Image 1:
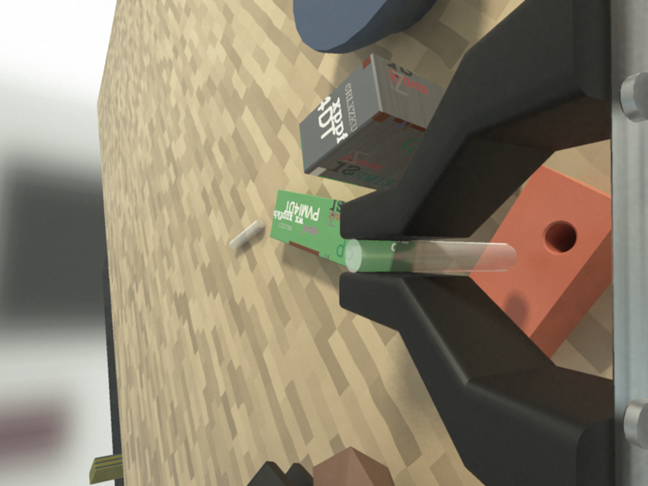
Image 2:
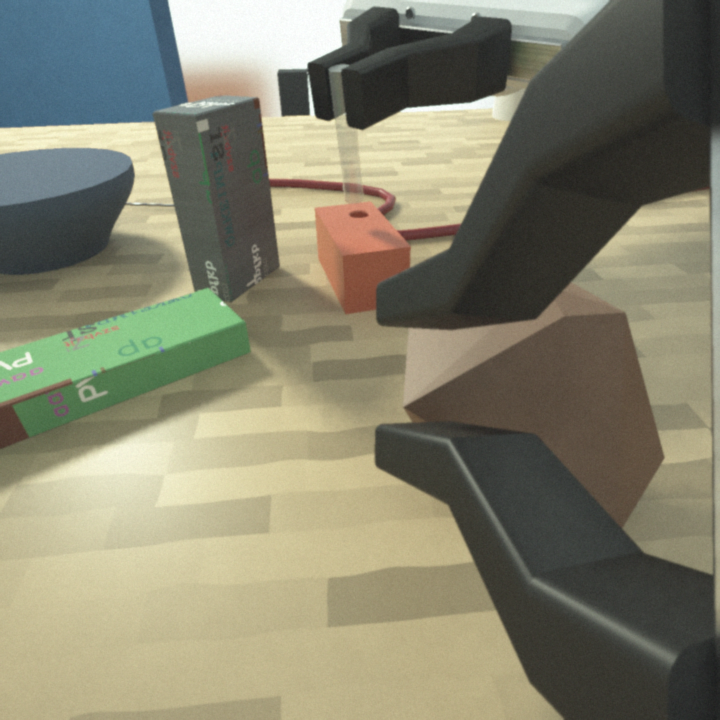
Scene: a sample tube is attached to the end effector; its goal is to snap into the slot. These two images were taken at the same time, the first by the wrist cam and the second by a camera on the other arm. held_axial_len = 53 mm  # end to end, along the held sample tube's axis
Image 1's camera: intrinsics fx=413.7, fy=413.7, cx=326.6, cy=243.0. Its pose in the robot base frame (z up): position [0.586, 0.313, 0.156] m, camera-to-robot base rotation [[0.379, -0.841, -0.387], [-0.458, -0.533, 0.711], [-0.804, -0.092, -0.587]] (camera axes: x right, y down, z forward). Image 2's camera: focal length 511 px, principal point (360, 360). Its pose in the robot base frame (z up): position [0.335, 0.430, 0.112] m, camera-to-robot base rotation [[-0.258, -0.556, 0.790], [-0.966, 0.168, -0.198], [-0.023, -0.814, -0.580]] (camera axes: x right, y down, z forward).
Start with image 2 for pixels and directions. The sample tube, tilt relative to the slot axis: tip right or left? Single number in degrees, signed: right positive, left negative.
+4
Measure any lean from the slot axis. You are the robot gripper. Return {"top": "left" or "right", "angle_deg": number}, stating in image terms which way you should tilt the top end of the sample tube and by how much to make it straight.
{"top": "right", "angle_deg": 4}
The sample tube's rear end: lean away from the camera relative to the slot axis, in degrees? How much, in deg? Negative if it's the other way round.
-10
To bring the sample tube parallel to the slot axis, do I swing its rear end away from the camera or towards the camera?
away
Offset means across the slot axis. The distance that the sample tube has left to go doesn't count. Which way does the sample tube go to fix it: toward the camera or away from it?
Away from the camera, 12 mm.
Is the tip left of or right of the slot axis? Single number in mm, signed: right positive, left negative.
-2
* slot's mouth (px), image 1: (559, 237)
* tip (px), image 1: (506, 257)
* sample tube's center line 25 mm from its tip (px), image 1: (441, 256)
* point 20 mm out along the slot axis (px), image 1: (524, 230)
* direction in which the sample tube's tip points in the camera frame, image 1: [0.90, 0.02, 0.43]
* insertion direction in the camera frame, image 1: [0.80, 0.09, 0.59]
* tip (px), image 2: (354, 200)
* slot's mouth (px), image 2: (359, 214)
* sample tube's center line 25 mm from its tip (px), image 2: (348, 144)
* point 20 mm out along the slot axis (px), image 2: (358, 170)
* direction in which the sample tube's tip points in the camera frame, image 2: [0.09, 0.69, 0.71]
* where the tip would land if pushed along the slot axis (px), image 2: (355, 223)
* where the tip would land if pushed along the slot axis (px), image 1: (524, 259)
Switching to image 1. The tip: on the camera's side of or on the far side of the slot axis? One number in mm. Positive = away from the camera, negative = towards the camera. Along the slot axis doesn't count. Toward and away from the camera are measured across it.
+9
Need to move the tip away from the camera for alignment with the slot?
no
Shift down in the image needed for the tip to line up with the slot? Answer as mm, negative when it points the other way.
-8
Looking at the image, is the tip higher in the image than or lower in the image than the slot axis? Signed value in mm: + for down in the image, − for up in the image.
+8
